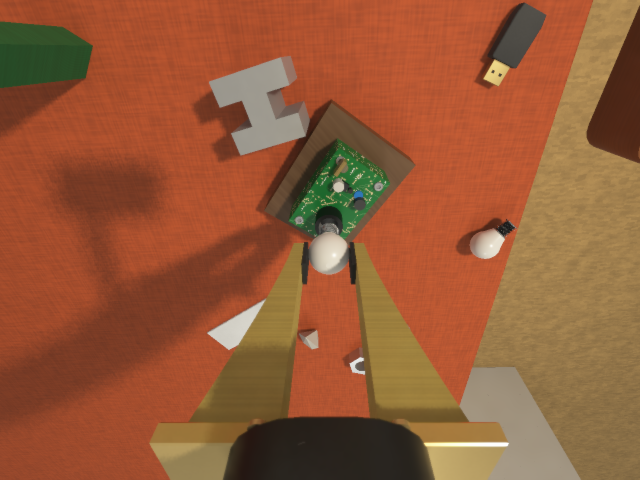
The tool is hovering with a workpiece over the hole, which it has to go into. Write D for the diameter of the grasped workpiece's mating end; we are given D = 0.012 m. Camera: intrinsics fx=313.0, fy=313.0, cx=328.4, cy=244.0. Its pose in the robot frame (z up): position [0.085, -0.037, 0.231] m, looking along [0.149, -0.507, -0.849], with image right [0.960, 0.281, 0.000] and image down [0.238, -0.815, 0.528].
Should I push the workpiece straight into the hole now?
Yes. It's lined up and straight, so slide it straight in.
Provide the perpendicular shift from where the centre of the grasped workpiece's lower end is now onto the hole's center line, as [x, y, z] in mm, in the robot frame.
[0.0, 0.0, 0.0]
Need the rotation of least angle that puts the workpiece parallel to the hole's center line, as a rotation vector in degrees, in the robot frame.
[0, 0, 0]
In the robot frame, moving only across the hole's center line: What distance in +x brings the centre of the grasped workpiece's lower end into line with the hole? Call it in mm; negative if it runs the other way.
0.0
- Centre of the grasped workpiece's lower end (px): [328, 230]
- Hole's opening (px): [328, 227]
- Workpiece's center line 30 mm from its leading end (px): [328, 257]
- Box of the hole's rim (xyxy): [318, 218, 339, 236]
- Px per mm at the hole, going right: 1.6
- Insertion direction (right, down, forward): [0.00, -0.53, 0.85]
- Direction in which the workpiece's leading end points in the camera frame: [0.00, -0.53, 0.85]
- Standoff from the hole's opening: 4.2 mm
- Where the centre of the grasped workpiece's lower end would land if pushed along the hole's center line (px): [328, 227]
